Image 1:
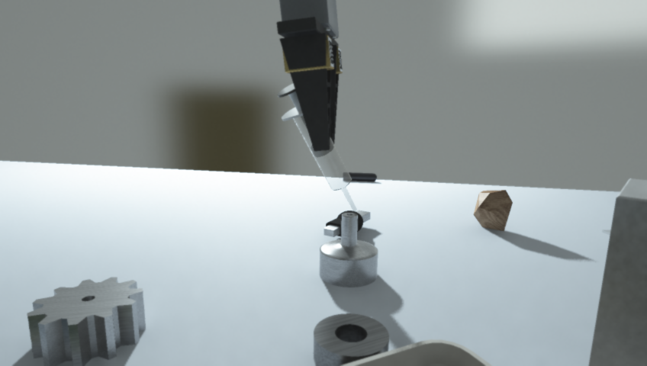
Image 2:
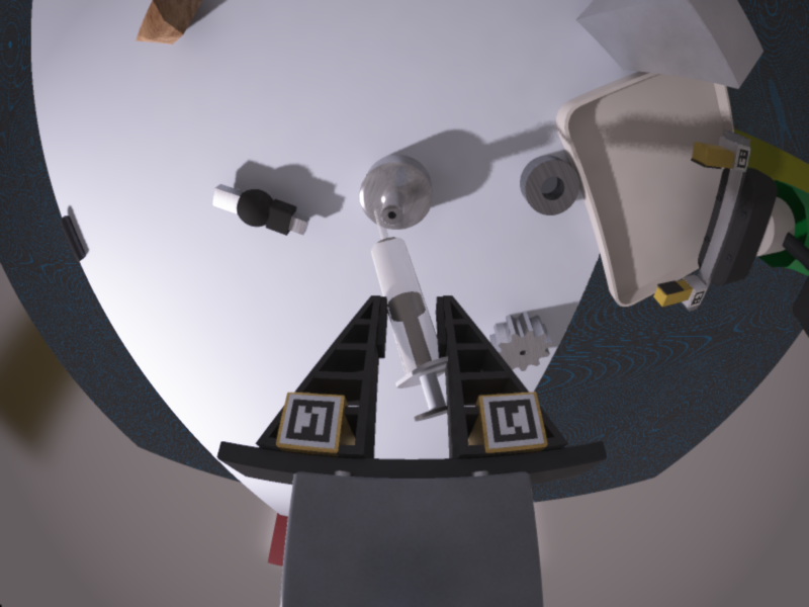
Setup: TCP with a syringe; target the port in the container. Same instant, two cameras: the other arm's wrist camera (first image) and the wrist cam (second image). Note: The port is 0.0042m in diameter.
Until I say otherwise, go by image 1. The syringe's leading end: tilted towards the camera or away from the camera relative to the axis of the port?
away

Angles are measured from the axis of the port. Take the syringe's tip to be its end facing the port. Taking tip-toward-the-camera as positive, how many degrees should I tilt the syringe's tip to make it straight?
18 degrees

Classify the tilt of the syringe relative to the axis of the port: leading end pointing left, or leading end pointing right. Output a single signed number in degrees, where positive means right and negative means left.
25

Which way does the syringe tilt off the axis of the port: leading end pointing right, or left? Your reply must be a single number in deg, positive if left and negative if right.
-25

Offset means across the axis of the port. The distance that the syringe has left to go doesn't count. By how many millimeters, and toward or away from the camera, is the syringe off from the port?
6.9 mm away from the camera.

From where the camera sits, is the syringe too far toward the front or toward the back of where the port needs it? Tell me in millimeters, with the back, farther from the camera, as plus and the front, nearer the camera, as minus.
+6.9 mm

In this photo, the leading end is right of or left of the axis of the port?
right
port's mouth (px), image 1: (349, 214)
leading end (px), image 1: (355, 210)
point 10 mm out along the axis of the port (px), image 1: (350, 200)
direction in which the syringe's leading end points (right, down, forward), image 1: [0.44, 0.80, 0.41]
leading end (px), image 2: (377, 210)
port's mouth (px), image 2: (392, 215)
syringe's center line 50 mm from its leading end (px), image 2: (404, 300)
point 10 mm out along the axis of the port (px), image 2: (390, 223)
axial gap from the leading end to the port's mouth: 1.5 mm
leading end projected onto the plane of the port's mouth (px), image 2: (377, 209)
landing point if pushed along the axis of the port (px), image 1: (355, 212)

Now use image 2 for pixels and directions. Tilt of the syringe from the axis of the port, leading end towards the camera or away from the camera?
towards

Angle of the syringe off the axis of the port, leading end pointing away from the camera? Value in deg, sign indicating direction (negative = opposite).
-20
